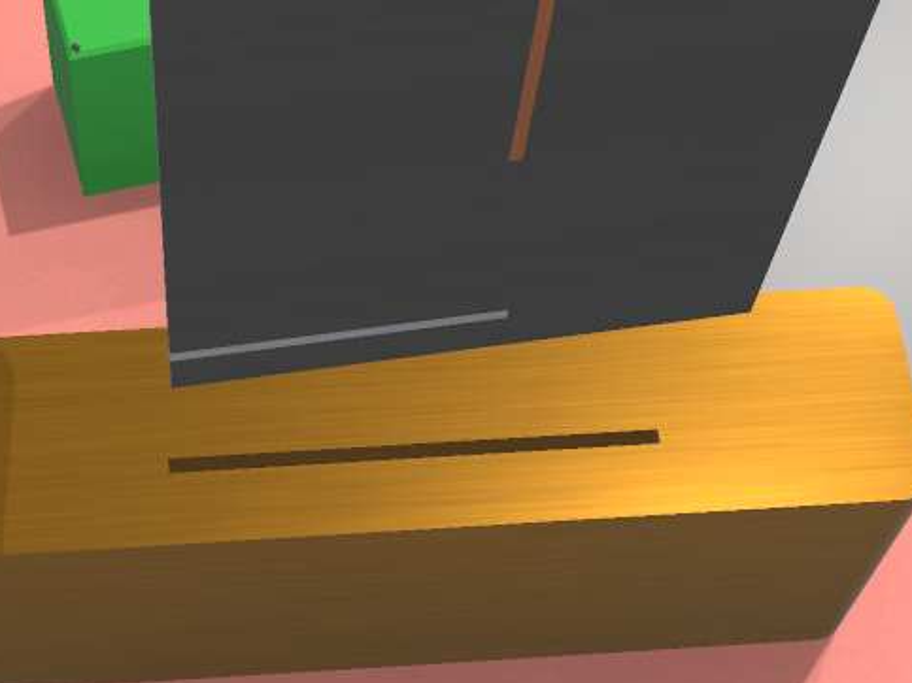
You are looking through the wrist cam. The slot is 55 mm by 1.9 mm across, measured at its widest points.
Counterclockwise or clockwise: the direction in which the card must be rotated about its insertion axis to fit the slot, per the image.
clockwise

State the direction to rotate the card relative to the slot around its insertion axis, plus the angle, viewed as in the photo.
clockwise, 4.8°

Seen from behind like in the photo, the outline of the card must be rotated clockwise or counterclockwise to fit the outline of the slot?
clockwise

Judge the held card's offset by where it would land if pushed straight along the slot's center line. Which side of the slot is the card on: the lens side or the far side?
the lens side

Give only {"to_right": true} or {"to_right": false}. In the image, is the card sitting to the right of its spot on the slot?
{"to_right": true}

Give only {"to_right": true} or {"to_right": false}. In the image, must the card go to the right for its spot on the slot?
{"to_right": false}
